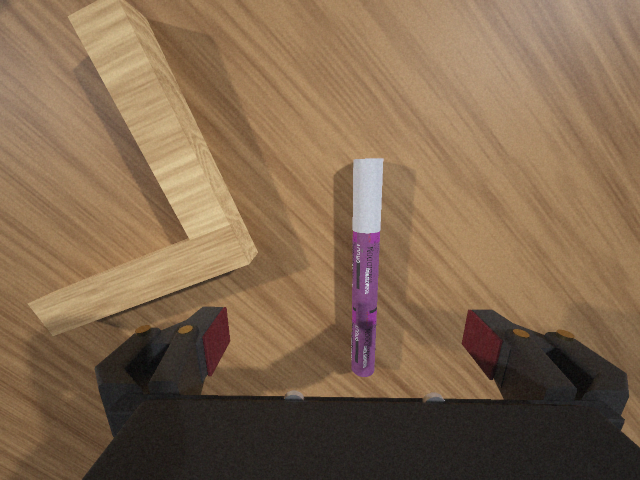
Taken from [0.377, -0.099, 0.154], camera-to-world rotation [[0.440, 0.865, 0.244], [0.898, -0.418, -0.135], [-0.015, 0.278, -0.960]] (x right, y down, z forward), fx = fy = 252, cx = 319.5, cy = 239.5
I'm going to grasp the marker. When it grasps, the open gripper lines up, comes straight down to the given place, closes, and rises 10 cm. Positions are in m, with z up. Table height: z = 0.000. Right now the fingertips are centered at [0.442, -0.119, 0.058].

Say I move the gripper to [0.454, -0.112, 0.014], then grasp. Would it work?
No.

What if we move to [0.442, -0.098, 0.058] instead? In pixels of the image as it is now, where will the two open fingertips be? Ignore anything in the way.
[271, 305] and [513, 308]

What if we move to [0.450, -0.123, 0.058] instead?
[232, 342] and [462, 345]

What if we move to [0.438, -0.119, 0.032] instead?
[242, 289] and [435, 291]

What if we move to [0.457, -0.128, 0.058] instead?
[230, 358] and [455, 360]

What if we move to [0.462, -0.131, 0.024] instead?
[251, 323] and [424, 325]

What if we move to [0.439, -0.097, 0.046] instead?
[275, 287] and [494, 289]

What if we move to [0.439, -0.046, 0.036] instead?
[371, 235] and [588, 237]

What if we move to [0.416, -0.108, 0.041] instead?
[233, 251] and [451, 252]
